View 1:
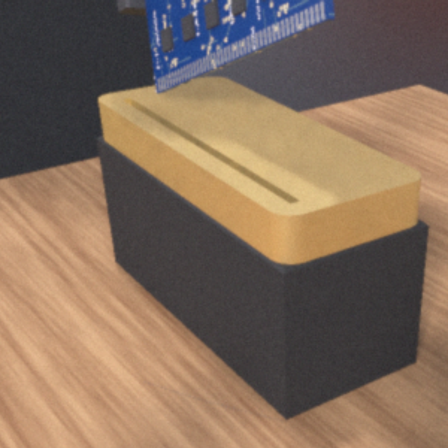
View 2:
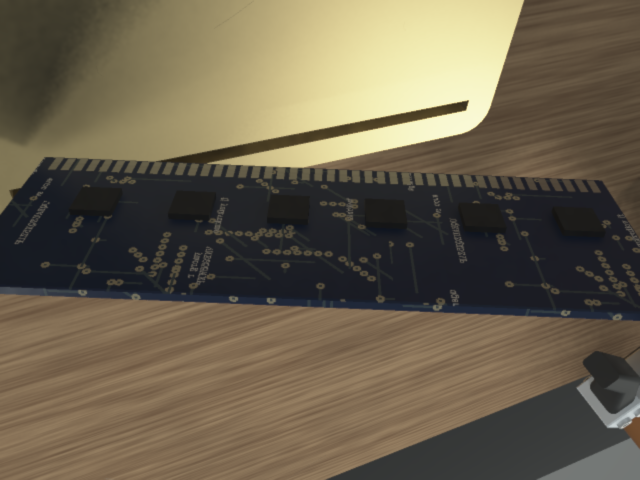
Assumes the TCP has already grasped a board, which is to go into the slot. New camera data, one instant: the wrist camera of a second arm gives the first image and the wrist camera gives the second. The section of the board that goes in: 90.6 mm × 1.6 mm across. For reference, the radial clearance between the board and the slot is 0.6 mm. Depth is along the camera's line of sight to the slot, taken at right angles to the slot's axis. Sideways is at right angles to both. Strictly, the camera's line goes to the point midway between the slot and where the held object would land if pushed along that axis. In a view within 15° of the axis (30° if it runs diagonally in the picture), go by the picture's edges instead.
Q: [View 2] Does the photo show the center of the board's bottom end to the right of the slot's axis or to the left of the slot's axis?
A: right
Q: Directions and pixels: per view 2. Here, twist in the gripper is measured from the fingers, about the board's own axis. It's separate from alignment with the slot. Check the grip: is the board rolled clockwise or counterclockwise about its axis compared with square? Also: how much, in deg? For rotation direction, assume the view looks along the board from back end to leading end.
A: 0.0°
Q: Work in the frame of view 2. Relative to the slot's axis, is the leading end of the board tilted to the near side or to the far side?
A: far side
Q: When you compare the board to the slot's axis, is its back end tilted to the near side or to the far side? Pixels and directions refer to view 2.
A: near side
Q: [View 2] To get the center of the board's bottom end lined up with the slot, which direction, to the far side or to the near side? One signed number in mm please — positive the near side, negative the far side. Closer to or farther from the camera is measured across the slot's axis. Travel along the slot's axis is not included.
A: -7
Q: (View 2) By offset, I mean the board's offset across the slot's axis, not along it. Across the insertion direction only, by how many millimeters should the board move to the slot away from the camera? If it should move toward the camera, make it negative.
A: +7 mm
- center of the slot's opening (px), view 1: (199, 143)
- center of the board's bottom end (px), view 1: (230, 63)
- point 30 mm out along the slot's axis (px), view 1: (190, 26)
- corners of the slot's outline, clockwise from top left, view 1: (123, 100), (131, 99), (298, 199), (288, 202)
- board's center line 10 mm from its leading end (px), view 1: (226, 22)
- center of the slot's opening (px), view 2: (266, 145)
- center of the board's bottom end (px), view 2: (323, 172)
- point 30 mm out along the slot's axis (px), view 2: (325, 255)
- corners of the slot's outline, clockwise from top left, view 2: (15, 188), (465, 100), (462, 111), (20, 201)
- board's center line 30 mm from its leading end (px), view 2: (317, 297)
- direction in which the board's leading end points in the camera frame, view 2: [0.03, -0.61, 0.80]
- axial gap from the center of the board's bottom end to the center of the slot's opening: 20 mm
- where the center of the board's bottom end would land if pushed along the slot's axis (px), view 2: (280, 102)
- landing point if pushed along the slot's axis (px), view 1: (234, 140)
